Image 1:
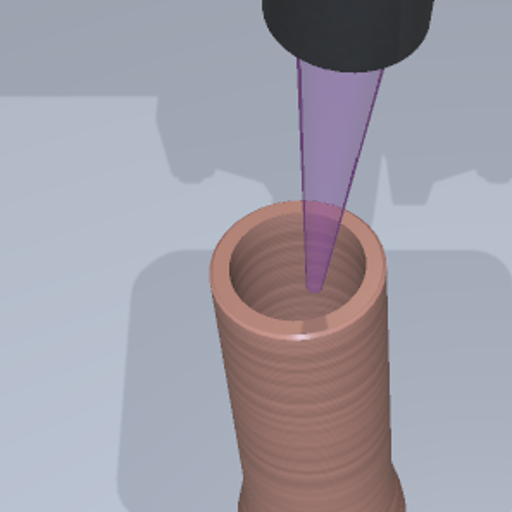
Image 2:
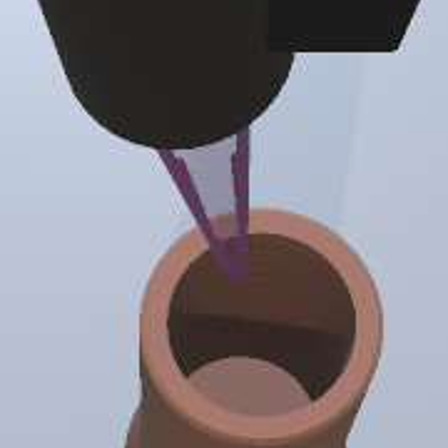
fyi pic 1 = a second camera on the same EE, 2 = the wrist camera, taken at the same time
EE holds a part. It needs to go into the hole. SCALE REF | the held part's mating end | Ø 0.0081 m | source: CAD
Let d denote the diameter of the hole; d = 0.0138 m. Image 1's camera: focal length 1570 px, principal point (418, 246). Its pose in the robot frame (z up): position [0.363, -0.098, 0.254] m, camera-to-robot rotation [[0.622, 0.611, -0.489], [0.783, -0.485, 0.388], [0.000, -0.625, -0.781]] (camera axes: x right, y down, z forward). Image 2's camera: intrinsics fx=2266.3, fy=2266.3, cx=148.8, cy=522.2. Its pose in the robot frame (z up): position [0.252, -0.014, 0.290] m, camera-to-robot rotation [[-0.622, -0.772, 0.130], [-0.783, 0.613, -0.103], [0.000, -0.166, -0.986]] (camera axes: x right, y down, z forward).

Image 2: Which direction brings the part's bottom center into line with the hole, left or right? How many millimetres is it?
2.5 mm right

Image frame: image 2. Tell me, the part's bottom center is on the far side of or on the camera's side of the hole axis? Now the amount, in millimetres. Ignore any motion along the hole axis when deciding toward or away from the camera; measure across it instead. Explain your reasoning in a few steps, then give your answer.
Image 2: bottom at (236, 270), hole at (261, 324)
Image 1: bottom at (314, 286), hole at (297, 265)
Let g be the gap along the axis, d the offset away from image 2's camera, and s the offset to the right in image 2
s ≈ -2.5 mm
In image 2 it looks 3.4 mm out along the axis: 0.26 g + 0.97 d + 0.03 s = 3.4
In image 1 it looks -2.2 mm out along the axis: 0.62 g - 0.75 d + 0.22 s = -2.2
Solving: g = 1.3 mm, d = 3.2 mm
=> 3.2 mm to the far side

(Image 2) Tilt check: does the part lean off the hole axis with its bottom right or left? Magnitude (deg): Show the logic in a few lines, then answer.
Bottom at (236, 270)
30 mm back along its center line: (195, 105)
If it were straight, that would be at (255, 131)
The difference has a component of 63.9 px left
At about 16.77 px/mm, that's 63.9 / 16.77 = 3.8 mm
Its tail end leans asin(3.8 / 30) = 7° that way, so its bottom points right
=> 7° right

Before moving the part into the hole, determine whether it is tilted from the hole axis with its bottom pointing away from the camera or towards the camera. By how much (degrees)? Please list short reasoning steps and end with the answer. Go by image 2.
Bottom at (236, 270)
30 mm back along its center line: (195, 105)
If it were straight, that would be at (255, 131)
The difference has a component of 18.2 px away from the camera
At about 16.05 px/mm, that's 18.2 / 16.05 = 1.1 mm
Its tail end leans asin(1.1 / 30) = 2° that way, so its bottom points towards the camera
=> 2° towards
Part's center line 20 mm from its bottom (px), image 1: (329, 161)
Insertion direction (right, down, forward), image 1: [0.00, 0.62, 0.78]
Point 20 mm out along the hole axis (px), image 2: (276, 245)
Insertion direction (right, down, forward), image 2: [0.00, 0.17, 0.99]
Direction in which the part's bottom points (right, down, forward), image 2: [0.12, 0.22, 0.97]
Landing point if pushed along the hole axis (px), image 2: (235, 275)
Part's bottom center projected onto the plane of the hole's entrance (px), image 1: (314, 294)

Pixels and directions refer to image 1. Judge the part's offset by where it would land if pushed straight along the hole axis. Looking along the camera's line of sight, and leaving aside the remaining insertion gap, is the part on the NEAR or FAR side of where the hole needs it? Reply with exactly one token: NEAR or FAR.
NEAR
